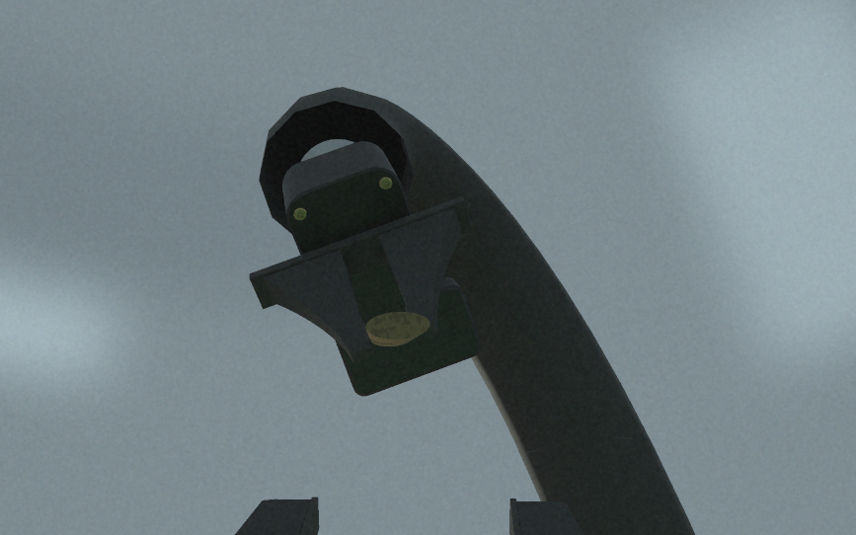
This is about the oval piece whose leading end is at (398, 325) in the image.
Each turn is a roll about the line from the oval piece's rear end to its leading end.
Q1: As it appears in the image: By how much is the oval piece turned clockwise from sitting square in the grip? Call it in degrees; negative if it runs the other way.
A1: 18
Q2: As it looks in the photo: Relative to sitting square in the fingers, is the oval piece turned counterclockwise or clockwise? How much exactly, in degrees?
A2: 18° clockwise
